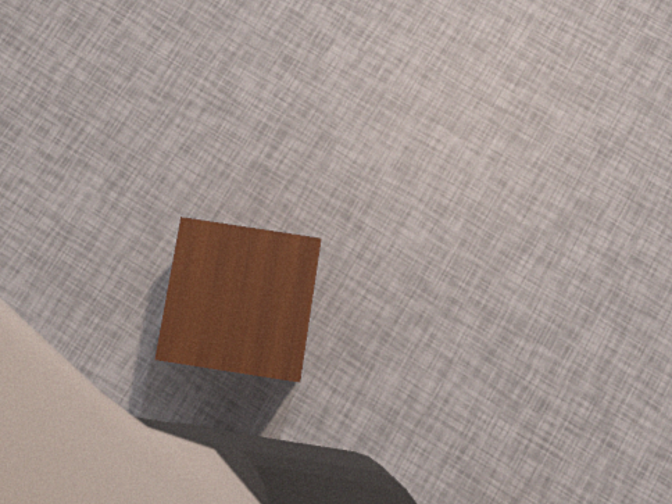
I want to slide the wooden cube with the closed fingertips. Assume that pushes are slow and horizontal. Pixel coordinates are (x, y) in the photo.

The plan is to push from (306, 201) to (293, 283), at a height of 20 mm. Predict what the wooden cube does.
It slides, and turns clockwise by about 10° (seen from above).
